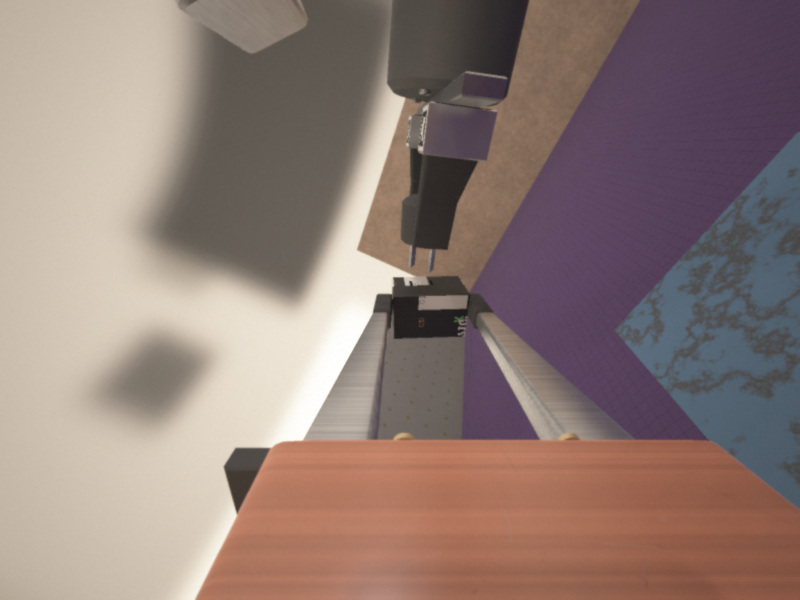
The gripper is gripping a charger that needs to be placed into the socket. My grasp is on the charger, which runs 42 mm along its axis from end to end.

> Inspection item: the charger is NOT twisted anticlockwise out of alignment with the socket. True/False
True
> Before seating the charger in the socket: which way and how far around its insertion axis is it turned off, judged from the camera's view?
clockwise 32.0°
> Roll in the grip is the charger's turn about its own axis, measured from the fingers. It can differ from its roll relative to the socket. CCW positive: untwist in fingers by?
+31.2°
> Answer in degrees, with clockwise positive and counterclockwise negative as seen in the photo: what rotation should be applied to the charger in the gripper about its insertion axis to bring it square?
-31.2°
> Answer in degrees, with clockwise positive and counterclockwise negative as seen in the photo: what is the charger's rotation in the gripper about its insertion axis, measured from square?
+31.2°
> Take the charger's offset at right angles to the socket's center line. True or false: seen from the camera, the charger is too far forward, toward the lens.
False
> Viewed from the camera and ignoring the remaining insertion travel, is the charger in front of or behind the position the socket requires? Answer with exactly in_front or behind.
behind
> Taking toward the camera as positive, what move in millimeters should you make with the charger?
3.0 mm
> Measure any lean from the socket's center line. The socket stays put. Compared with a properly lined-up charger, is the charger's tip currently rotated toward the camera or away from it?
The tip is rotated 4.6° away from the camera.
